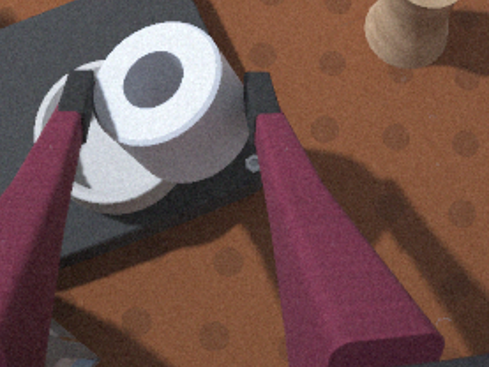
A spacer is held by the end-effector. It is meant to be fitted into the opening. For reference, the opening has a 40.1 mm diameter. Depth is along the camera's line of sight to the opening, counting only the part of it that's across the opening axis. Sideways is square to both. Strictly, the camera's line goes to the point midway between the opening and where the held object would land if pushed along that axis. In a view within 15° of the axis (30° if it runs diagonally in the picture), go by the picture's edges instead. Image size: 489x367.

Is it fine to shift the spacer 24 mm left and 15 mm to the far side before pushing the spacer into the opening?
Not yet. Tilt the spacer's back end 13° right and 15° to the near side, pivoting on its bottom. Then make that move, and guide it straight in.
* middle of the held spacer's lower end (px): (191, 123)
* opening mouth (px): (108, 128)
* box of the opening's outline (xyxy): [47, 70, 171, 189]
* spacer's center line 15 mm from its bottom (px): (170, 99)
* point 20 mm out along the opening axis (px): (95, 106)
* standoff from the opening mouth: 18 mm
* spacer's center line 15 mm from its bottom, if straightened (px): (187, 105)
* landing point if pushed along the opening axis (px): (196, 141)
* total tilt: 20°
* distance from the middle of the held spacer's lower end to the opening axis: 28 mm
